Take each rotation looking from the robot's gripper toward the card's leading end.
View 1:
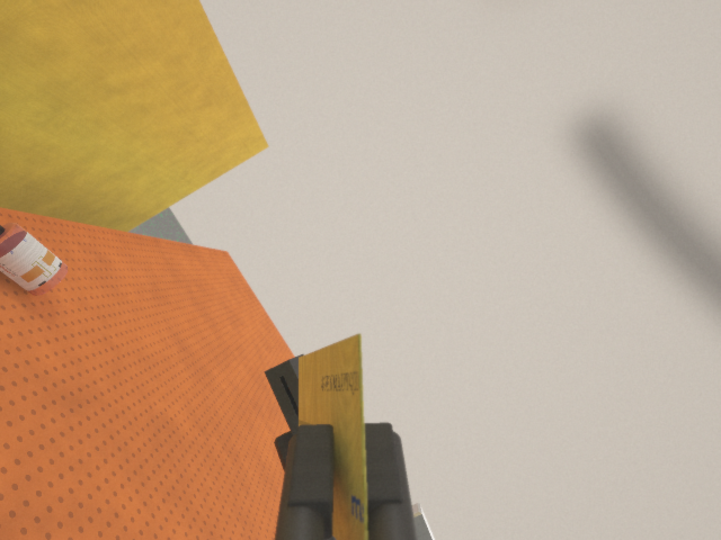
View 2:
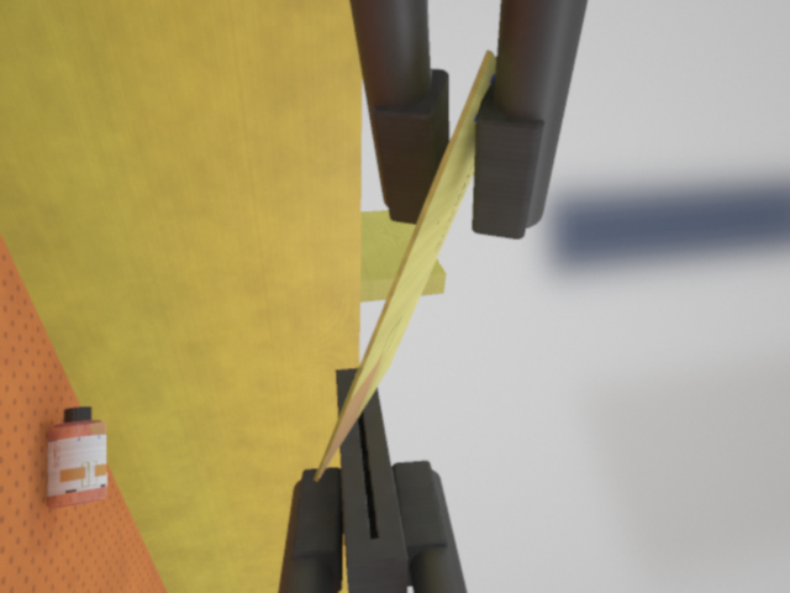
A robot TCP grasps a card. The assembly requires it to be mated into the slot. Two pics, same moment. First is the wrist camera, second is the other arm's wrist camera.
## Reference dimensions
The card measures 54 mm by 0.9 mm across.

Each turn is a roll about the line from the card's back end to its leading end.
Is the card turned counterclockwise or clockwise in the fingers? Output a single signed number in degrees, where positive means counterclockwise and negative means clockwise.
0.6
